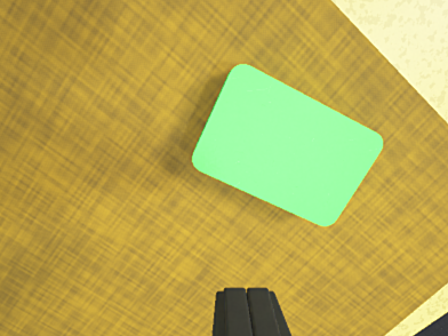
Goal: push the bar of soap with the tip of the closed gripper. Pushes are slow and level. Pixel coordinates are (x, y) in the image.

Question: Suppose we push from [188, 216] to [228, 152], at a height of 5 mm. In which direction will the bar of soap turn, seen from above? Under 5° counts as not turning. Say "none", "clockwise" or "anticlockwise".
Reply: clockwise

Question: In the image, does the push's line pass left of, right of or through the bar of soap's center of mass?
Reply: Left of it

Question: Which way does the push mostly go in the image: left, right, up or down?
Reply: up
